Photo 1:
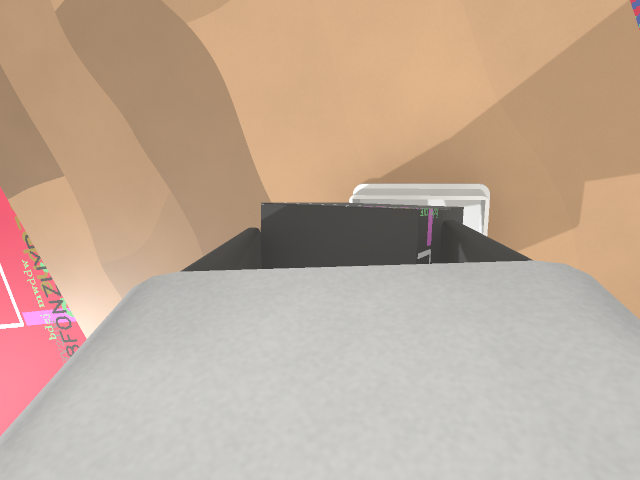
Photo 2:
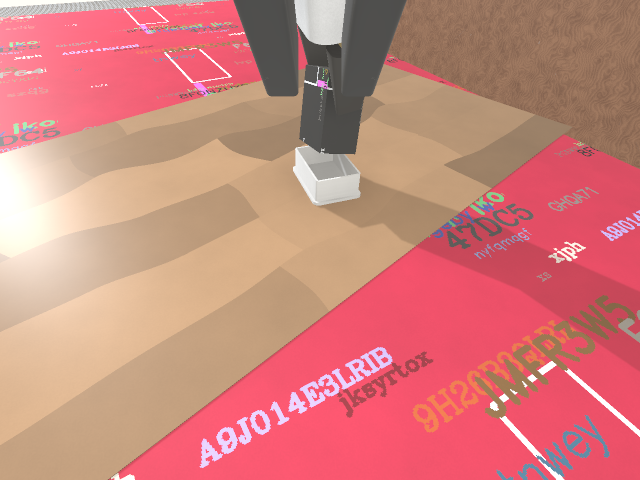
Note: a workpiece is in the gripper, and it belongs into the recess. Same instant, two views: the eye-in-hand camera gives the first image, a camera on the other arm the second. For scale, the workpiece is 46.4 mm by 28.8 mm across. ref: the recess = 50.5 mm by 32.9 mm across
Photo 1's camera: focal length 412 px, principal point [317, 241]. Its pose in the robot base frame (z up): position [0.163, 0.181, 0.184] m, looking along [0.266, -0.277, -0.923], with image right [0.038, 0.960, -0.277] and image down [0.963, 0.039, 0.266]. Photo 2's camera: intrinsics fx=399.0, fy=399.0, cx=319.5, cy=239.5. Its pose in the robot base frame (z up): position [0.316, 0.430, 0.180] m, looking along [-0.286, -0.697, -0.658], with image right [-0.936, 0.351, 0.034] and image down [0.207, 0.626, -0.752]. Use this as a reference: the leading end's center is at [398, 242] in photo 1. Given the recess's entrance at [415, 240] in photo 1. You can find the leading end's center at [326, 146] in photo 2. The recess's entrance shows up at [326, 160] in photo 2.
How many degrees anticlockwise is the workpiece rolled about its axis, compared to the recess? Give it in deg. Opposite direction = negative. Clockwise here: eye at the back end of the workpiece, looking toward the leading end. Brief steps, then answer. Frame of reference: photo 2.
Across its leading end, its midline runs from [308, 145] to [342, 146]
Matched to the recess, that would run from [308, 145] to [342, 146]
So it's rolled about 0°
So: 0
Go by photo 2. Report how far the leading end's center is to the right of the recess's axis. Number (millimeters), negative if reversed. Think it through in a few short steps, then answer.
Leading end at [326, 146], recess at [326, 160]
Gap along the axis ≈ 9.0 mm
Pushed straight in, it lands at [325, 156]
Its miss has a component of 1.2 px to the left
Scale that way ≈ 1.26 px/mm
Offset = 1.2 / 1.26 = 1.0 mm
So: -1.0
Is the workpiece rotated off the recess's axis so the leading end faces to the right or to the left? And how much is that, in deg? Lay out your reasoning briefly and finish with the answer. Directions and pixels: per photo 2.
Leading end at [326, 146]
30 mm back along its center line: [330, 106]
If it were straight, that would be at [327, 109]
The difference has a component of 2.8 px to the right
At about 1.34 px/mm, that's 2.8 / 1.34 = 2.1 mm
Its back end leans asin(2.1 / 30) = 4° that way, so its leading end points to the left
So: Left, 4°
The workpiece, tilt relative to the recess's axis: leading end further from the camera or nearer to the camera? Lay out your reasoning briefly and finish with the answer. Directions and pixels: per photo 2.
If it were straight, the workpiece would be seen about 62° from end-on
It's seen about 78° from end-on
Its back end leans 78 - 62 = 16° further from the camera, so its leading end points nearer to the camera
So: Nearer
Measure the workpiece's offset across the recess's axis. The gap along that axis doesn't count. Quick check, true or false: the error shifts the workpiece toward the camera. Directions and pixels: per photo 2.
False
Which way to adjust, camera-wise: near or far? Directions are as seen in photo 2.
Near.
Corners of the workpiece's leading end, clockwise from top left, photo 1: [345, 202], [464, 206], [458, 287], [342, 272]
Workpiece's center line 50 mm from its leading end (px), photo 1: [340, 257]
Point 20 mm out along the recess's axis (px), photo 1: [411, 254]
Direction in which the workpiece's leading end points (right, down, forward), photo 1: [0.49, -0.08, 0.87]
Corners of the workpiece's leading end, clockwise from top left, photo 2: [299, 139], [331, 140], [355, 154], [320, 153]
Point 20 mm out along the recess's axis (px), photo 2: [327, 136]
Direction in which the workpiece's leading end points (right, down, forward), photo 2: [-0.11, 0.90, 0.42]
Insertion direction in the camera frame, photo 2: [-0.03, 0.75, 0.66]
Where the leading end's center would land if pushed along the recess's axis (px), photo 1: [400, 236]
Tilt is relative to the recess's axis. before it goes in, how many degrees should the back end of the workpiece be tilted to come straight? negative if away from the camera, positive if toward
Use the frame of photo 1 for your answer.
-6°
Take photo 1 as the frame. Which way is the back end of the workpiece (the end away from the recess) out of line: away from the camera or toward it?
Toward it
